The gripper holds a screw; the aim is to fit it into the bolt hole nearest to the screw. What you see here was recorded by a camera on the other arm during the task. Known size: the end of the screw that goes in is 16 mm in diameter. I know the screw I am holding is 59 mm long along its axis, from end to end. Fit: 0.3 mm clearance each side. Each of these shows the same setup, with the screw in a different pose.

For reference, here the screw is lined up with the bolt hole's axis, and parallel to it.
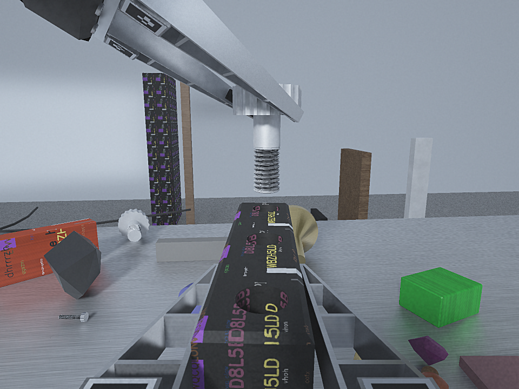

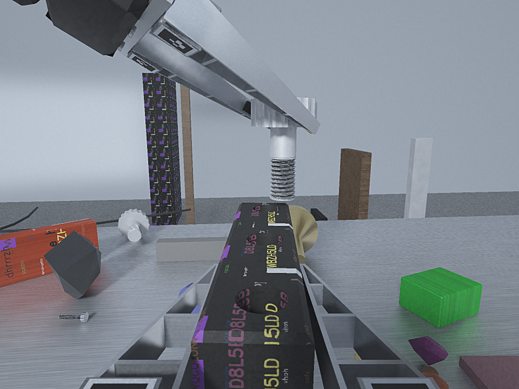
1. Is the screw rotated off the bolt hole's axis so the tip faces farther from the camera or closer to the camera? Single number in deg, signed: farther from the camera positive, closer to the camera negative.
0

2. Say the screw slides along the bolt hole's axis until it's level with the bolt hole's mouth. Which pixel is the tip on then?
(282, 205)

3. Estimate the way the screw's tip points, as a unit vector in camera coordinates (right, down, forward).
[0.00, 0.97, 0.23]

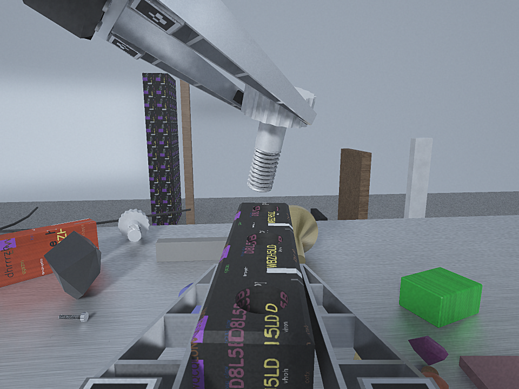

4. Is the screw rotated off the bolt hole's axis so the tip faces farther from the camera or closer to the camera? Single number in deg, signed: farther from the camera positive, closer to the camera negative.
14

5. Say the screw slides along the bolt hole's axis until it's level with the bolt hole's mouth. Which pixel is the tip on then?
(259, 206)

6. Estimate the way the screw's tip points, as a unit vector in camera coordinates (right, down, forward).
[-0.20, 0.87, 0.45]

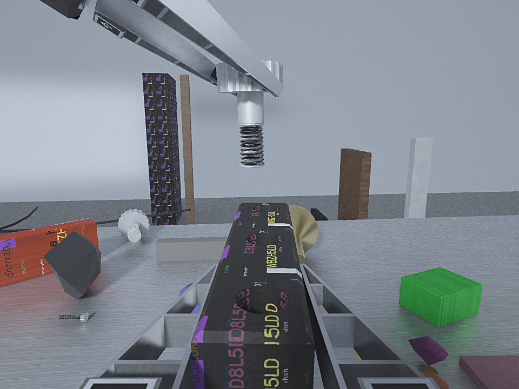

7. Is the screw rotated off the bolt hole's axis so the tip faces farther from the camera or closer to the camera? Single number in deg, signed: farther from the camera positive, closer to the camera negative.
2

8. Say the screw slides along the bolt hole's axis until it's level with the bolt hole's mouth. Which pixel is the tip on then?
(252, 203)

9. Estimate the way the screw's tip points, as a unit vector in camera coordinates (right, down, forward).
[0.02, 0.97, 0.26]

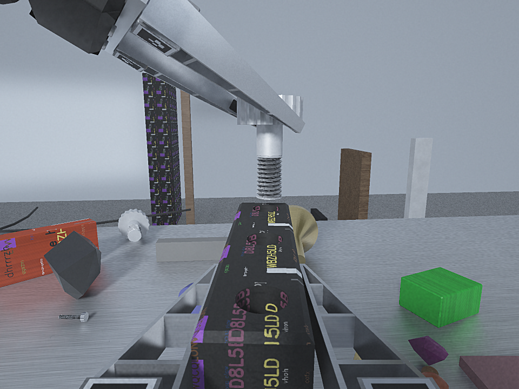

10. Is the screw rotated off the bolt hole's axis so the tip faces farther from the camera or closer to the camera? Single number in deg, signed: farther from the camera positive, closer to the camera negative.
-2

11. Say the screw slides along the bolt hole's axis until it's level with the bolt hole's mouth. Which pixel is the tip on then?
(269, 206)

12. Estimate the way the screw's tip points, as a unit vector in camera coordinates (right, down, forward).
[0.00, 0.98, 0.20]

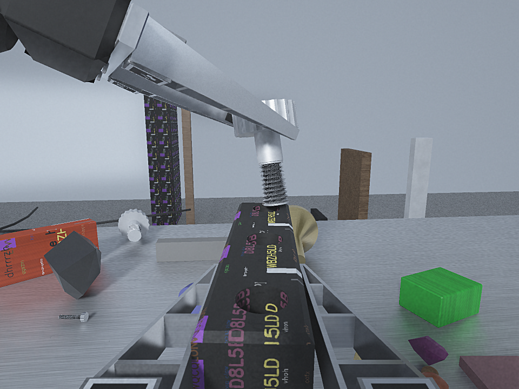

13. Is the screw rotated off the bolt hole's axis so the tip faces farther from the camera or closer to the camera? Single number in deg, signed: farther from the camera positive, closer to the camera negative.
-8

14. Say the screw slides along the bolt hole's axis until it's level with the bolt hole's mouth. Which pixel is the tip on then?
(276, 206)

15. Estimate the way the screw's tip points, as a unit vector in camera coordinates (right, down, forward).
[0.14, 0.99, 0.08]

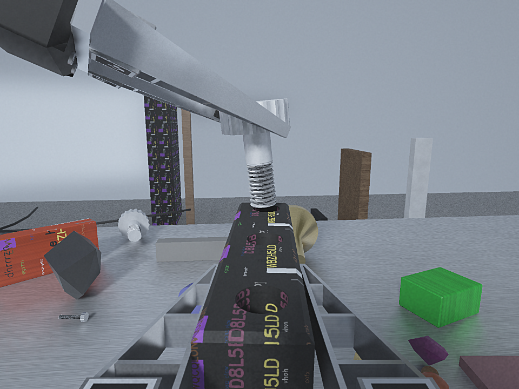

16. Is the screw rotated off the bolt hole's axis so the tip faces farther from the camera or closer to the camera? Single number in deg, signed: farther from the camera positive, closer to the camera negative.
3

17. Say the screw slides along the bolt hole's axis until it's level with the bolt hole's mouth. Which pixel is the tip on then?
(263, 208)

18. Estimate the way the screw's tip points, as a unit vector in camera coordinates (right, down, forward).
[0.10, 0.95, 0.28]
